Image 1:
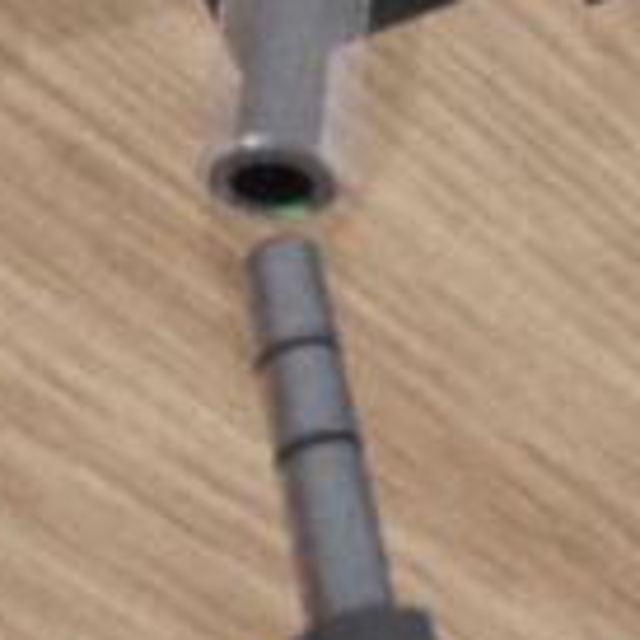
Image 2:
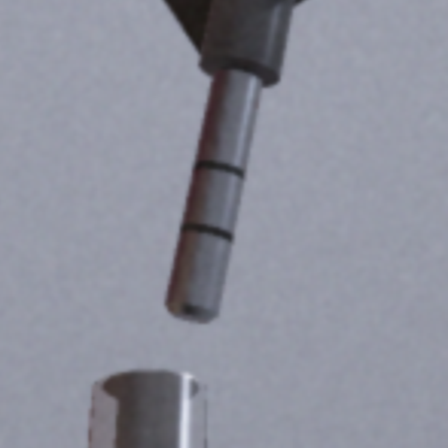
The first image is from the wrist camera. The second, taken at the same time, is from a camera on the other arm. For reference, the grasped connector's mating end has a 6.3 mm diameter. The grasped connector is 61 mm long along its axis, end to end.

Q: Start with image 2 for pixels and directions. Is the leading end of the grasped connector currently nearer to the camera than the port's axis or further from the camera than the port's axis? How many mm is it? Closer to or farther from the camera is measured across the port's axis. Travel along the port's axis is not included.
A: Further, 1.1 mm
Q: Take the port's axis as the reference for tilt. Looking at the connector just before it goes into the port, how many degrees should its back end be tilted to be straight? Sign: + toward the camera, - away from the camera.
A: -13°
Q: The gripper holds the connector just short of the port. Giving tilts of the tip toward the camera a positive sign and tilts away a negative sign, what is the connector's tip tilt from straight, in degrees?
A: -13°
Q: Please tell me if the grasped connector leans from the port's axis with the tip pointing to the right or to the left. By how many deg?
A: Left, 10°
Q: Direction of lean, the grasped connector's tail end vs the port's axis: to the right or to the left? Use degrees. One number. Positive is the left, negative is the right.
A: -10
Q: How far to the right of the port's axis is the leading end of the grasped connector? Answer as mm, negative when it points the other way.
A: 4.0
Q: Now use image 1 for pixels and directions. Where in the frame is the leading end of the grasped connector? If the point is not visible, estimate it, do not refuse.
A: (276, 252)
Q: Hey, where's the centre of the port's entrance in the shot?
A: (272, 184)
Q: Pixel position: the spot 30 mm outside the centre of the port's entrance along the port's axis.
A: (225, 558)
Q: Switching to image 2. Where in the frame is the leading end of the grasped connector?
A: (189, 318)
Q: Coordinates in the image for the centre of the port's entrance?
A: (150, 388)
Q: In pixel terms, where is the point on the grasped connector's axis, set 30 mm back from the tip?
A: (239, 72)
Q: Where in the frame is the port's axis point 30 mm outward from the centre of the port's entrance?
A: (161, 143)
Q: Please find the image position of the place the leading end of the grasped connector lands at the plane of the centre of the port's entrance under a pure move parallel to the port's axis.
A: (187, 392)
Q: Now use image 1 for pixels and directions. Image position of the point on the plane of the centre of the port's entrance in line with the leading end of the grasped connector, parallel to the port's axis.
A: (288, 158)
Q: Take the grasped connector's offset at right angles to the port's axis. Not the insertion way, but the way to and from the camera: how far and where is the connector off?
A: 4.1 mm too close to the camera
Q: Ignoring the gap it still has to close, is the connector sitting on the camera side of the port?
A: Yes
